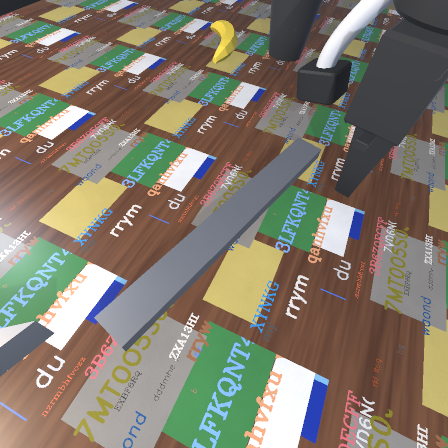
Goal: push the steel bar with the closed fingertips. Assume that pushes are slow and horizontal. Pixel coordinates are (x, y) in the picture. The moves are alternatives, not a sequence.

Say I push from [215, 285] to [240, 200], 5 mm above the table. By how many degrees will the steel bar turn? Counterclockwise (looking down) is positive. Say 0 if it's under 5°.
0

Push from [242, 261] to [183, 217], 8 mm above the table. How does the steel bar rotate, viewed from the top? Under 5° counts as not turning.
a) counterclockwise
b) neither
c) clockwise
c

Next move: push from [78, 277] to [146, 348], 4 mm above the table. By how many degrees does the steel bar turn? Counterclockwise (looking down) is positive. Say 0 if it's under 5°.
15

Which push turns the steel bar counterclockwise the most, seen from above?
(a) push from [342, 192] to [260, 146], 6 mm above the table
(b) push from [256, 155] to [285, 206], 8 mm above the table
(a)

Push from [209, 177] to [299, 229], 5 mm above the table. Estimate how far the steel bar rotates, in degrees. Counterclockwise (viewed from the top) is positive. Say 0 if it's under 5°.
-29

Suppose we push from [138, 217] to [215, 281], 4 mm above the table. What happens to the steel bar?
It slides, and turns counterclockwise by about 20° (seen from above).

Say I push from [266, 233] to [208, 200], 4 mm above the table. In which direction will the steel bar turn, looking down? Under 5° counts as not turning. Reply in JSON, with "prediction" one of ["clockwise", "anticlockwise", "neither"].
{"prediction": "anticlockwise"}

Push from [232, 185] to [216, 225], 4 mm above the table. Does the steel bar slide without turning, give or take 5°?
Yes.

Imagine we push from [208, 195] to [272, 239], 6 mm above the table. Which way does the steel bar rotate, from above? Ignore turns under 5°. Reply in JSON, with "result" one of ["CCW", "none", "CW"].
{"result": "CW"}

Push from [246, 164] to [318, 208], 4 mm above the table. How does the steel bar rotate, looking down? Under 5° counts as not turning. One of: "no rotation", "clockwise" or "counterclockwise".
clockwise
